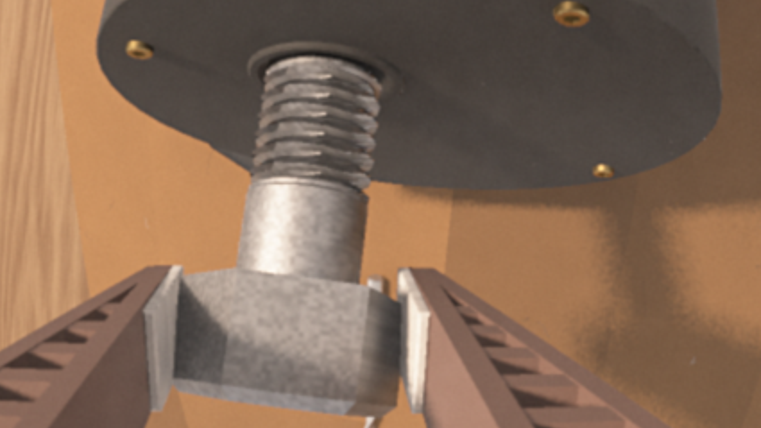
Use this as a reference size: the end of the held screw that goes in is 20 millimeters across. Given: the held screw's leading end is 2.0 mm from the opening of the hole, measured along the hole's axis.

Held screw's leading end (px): (323, 81)
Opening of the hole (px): (325, 81)
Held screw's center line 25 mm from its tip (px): (304, 225)
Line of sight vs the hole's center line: 68°
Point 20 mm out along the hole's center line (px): (312, 191)
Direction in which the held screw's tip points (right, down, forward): [0.13, -0.98, 0.13]
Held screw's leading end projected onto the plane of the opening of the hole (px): (325, 70)
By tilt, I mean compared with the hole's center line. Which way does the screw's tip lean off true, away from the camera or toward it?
Away
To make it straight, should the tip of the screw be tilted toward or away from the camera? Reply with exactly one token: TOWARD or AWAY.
TOWARD
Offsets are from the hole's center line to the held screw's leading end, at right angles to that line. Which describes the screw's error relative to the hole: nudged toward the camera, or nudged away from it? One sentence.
It's nudged toward the camera.
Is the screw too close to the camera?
Yes.
